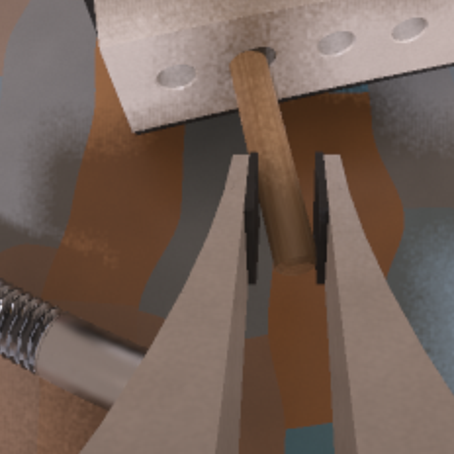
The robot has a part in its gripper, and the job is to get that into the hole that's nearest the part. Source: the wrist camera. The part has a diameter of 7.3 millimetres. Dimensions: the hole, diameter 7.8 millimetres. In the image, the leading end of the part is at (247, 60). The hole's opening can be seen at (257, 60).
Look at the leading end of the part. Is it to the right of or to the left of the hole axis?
Left
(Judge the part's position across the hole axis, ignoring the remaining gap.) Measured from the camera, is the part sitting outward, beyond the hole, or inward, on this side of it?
Inward
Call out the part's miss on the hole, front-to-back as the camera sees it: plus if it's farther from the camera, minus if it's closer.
-1.7 mm
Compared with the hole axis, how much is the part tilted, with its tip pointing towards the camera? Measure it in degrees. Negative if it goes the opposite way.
-4
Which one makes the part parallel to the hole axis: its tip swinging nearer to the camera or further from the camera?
Nearer
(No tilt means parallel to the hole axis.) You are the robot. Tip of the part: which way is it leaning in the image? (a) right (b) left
a
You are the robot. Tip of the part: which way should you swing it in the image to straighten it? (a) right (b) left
b
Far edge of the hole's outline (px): (260, 70)
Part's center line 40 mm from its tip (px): (293, 250)
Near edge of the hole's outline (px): (254, 49)
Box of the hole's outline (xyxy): [238, 48, 276, 72]
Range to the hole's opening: 12.1 cm
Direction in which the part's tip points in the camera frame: [-0.22, -0.85, 0.48]
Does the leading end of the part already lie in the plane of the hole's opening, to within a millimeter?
Yes
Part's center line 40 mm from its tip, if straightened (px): (303, 253)
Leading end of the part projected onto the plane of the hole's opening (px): (246, 58)
